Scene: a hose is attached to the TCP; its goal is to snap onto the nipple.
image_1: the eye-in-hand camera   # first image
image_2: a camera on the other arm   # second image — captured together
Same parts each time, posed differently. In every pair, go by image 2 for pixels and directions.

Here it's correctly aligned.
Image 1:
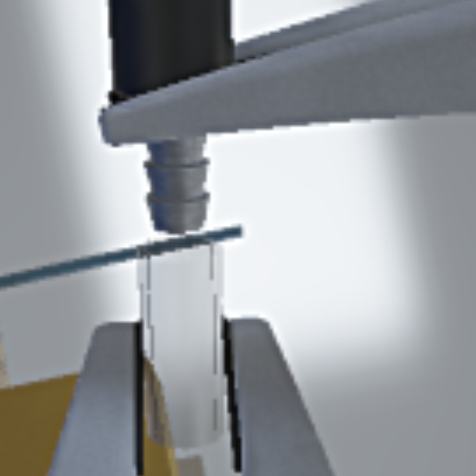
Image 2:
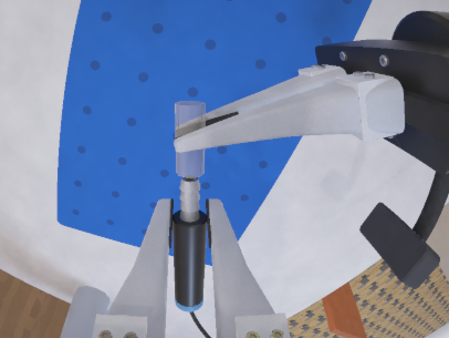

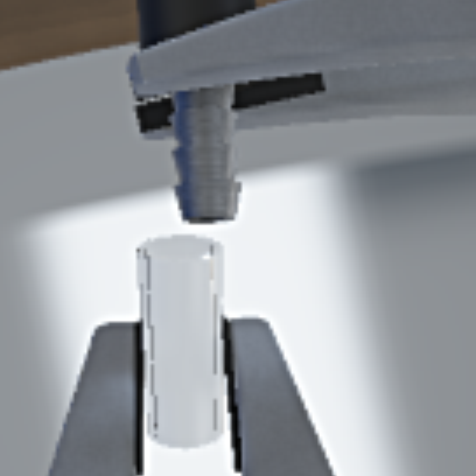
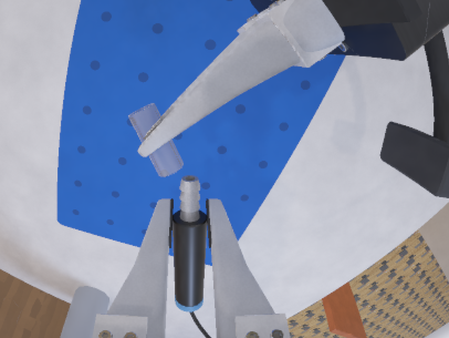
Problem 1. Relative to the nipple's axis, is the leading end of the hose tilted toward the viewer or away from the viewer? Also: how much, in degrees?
1° toward
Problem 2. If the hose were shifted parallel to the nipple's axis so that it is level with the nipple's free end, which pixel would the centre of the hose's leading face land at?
(171, 174)
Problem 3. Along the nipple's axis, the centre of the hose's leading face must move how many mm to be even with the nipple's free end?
2.6 mm

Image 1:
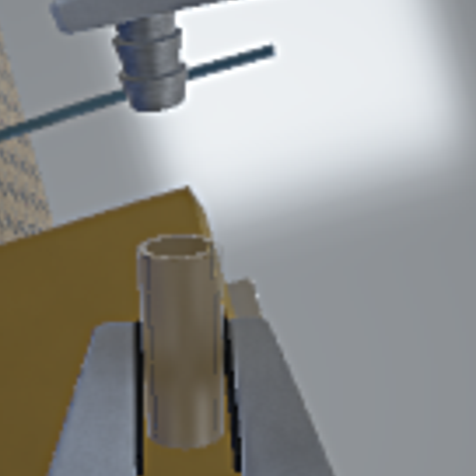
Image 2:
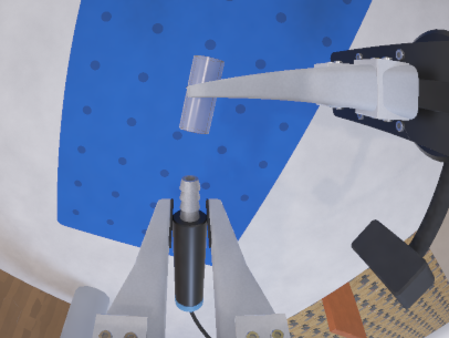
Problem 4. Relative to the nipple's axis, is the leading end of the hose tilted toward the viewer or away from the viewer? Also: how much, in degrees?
6° toward
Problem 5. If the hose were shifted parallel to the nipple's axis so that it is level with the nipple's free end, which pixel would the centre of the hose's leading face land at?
(193, 178)
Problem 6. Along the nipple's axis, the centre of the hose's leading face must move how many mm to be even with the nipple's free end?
22.2 mm

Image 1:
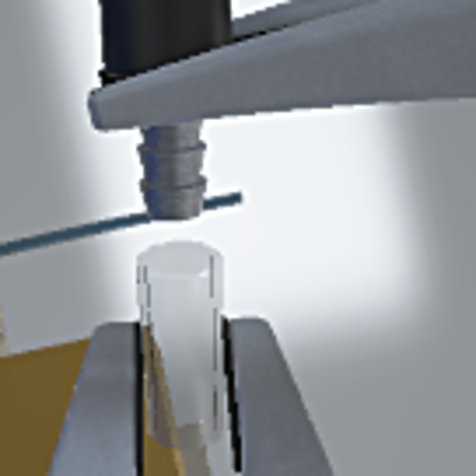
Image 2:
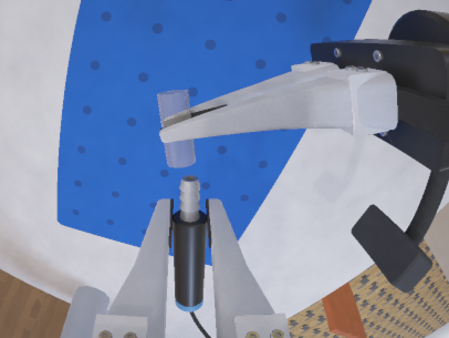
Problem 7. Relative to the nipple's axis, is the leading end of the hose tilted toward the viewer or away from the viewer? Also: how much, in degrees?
0°
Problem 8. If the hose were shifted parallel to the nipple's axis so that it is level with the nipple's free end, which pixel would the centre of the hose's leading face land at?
(181, 178)
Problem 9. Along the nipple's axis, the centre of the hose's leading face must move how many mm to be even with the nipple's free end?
7.9 mm
